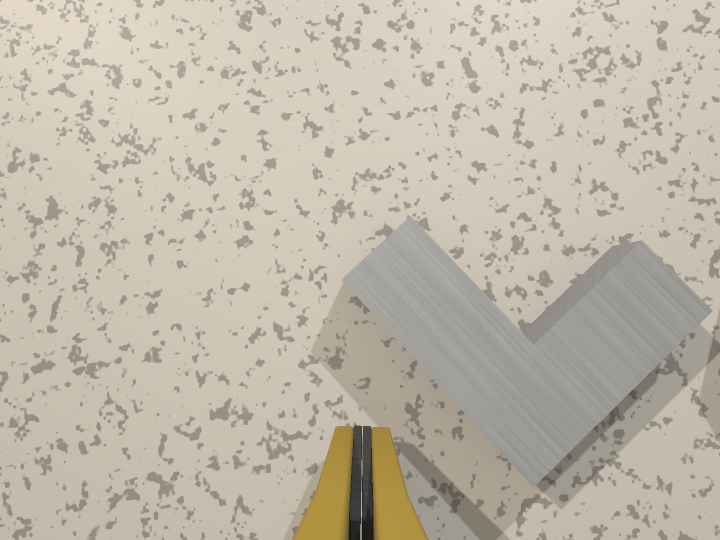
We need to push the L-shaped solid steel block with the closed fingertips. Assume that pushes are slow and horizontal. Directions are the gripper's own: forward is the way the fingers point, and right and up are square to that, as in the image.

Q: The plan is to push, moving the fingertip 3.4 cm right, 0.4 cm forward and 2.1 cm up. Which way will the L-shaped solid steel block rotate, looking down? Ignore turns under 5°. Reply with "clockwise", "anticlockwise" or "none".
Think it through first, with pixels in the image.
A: The push goes from (362, 434) to (474, 365).
In the image, it goes mostly right.
The center of mass is at (515, 337).
The push's line passes through the center of mass.
Pushing right, through the center of mass, slides it with almost no turn.
Answer: none
